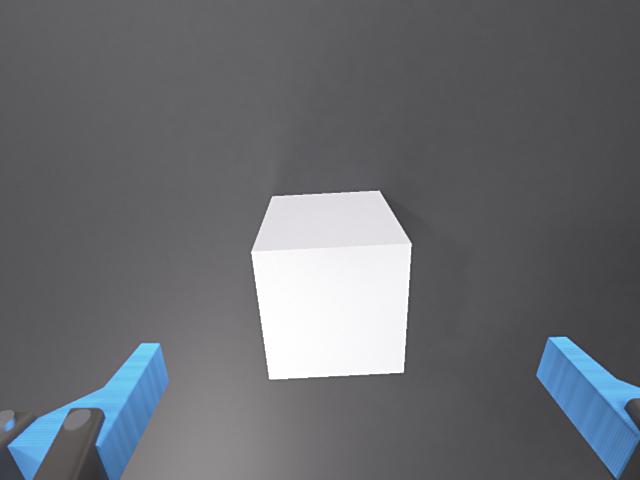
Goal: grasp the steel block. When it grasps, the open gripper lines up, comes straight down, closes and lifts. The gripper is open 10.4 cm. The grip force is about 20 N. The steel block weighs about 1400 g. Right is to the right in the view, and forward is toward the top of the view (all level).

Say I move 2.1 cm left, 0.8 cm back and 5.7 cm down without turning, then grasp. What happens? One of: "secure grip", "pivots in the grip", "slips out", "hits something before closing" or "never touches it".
secure grip
